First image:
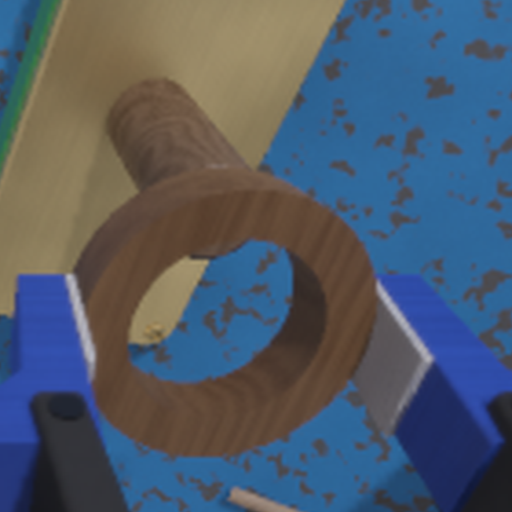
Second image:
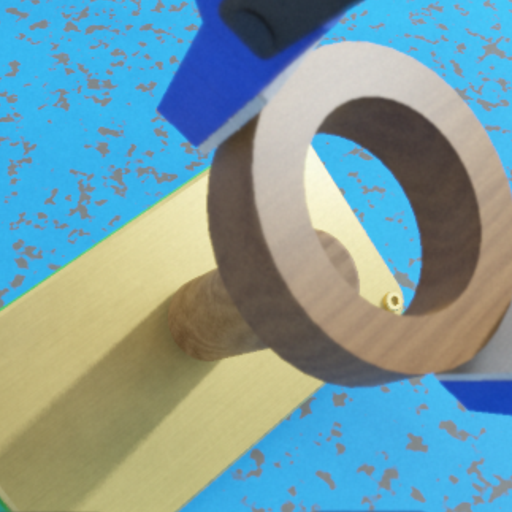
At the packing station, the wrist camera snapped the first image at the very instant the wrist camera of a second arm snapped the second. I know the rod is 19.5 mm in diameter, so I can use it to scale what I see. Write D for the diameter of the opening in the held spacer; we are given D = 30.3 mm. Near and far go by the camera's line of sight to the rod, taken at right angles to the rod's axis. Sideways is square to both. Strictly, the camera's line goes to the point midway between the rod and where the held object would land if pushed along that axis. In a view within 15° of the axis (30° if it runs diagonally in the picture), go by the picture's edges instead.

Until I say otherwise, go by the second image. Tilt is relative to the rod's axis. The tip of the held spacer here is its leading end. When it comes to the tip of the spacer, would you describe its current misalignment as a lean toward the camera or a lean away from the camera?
Toward

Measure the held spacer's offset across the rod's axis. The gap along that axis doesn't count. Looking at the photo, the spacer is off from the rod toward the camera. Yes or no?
Yes

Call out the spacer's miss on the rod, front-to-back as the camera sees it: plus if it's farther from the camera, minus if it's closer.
-7.8 mm

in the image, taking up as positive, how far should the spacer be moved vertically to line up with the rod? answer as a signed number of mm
-5.5 mm

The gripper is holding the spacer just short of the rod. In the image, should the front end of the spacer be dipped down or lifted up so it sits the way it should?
up
